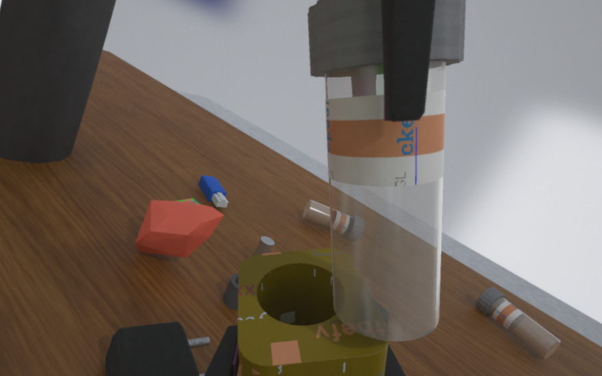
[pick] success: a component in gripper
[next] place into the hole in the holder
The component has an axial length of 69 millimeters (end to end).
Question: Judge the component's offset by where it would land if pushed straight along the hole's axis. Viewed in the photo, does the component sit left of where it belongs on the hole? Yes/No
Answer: No
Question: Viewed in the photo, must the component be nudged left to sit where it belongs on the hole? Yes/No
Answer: Yes
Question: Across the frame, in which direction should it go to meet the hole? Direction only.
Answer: left
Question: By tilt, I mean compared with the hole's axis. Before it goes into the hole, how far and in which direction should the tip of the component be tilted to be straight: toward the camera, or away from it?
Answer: 10.1° away from the camera
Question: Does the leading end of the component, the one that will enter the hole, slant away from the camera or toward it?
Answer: toward
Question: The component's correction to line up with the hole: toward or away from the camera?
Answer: Away
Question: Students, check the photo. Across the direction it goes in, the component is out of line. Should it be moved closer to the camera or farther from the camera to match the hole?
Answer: Farther
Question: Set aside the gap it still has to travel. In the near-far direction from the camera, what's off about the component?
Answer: It's too near the camera.
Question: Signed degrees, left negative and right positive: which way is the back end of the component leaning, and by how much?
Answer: -4.3°
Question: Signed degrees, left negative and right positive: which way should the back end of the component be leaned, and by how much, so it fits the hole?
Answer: +4.3°
